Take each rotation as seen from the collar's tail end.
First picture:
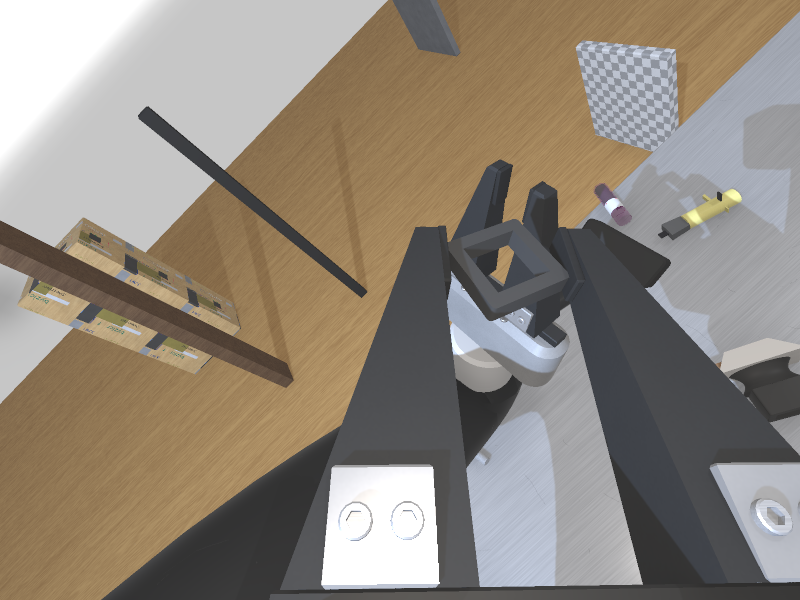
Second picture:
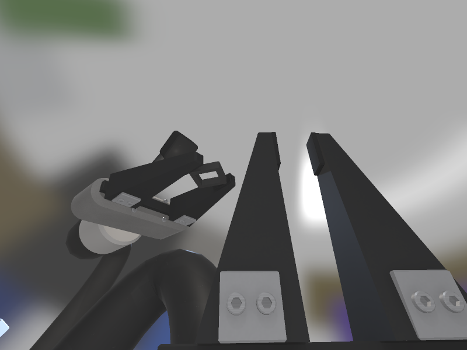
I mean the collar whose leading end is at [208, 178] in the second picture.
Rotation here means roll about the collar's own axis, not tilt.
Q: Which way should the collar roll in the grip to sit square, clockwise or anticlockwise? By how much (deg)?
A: clockwise, 26°
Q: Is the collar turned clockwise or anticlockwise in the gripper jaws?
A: anticlockwise
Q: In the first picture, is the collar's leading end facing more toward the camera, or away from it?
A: away
